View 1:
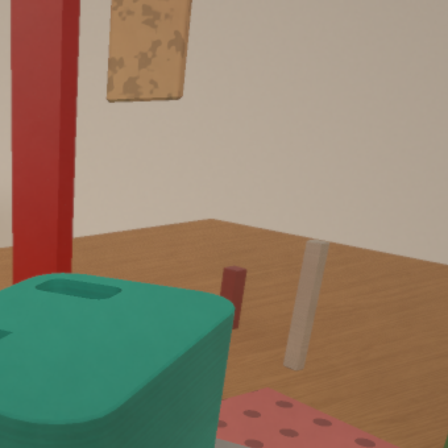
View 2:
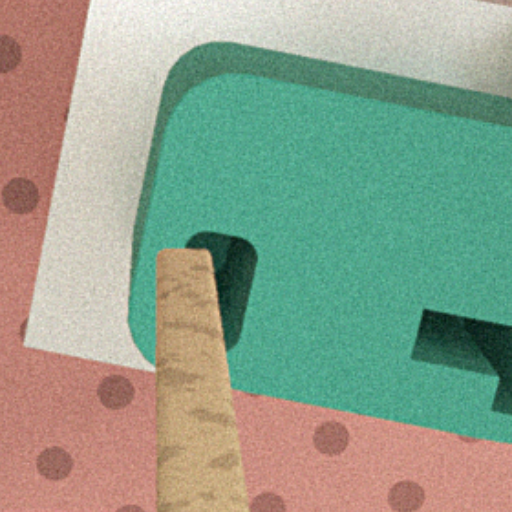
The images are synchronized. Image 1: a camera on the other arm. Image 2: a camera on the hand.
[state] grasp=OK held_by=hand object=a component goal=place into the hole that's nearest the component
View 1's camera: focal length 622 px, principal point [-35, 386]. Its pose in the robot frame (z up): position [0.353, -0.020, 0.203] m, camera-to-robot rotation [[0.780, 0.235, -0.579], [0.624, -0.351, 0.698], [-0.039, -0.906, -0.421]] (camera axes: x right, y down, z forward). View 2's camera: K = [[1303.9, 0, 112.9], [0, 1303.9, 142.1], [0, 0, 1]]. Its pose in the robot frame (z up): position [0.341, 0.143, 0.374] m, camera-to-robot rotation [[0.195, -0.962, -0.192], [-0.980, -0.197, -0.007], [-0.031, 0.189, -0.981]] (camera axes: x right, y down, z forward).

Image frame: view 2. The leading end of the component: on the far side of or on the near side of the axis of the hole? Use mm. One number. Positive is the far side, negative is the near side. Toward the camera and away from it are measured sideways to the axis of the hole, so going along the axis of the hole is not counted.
-12.7

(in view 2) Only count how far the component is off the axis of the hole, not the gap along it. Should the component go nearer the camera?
No

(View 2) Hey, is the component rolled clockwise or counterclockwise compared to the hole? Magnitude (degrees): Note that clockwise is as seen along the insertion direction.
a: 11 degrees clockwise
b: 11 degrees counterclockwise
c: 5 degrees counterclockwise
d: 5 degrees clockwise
b

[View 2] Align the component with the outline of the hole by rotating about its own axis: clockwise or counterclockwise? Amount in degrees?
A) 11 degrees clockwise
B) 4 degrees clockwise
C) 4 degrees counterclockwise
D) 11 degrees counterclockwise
A

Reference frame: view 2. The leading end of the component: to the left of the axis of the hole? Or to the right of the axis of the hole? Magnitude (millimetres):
4.7 mm left

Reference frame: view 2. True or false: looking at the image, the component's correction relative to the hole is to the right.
True
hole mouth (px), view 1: [77, 288]
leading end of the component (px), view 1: [144, 101]
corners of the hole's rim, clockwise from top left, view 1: [29, 288], [54, 277], [127, 288], [103, 301]
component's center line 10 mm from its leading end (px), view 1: [147, 51]
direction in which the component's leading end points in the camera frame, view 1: [0.04, 0.91, 0.42]
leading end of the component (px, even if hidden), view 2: [183, 304]
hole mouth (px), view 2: [212, 292]
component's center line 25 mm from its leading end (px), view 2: [187, 369]
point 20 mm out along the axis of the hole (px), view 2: [217, 331]
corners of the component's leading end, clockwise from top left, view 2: [161, 252], [206, 252], [204, 355], [160, 354]
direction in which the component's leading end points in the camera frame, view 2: [0.03, -0.19, 0.98]
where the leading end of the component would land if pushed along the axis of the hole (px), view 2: [177, 225]
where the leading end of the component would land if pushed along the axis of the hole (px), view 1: [130, 286]

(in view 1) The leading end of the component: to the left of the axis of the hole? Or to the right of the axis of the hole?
right

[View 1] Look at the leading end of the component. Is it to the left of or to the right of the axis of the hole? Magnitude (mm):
13.2 mm right

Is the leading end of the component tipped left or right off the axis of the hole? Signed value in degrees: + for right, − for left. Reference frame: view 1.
0
